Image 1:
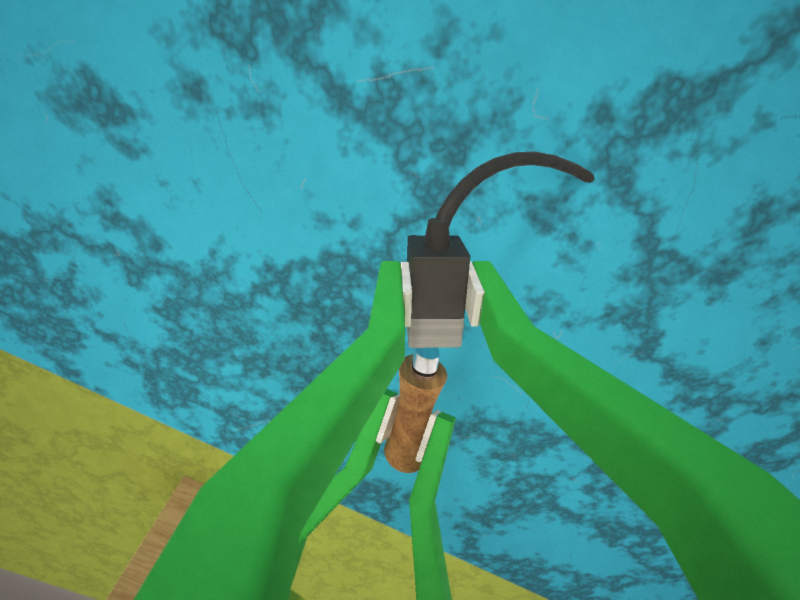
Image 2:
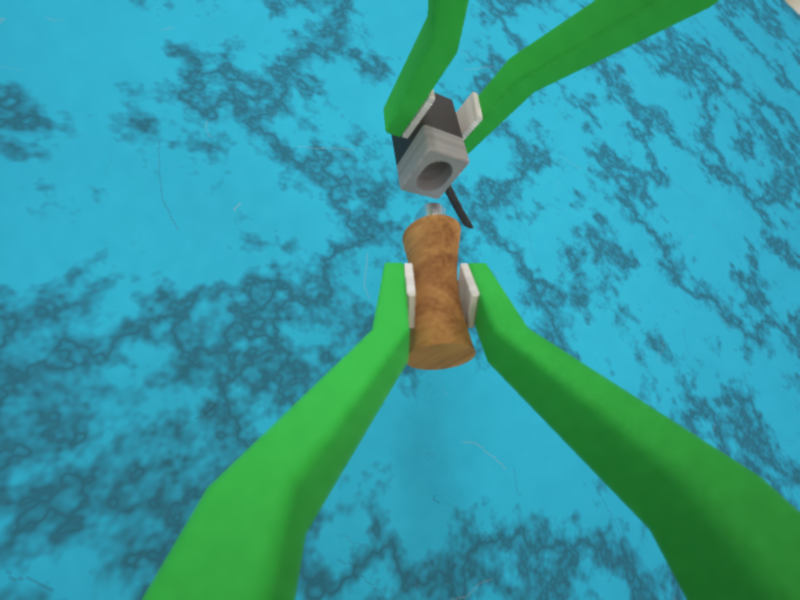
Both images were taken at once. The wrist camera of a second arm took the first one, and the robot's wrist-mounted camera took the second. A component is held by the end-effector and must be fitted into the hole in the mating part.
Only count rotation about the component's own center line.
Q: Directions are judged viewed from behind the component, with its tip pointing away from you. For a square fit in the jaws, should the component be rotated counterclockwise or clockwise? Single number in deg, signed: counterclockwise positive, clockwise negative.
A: 26
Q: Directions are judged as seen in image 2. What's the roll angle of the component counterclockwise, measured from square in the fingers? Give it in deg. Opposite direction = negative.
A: -26
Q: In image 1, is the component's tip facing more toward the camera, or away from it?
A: toward
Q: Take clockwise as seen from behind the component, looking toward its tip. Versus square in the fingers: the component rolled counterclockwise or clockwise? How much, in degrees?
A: clockwise, 26°
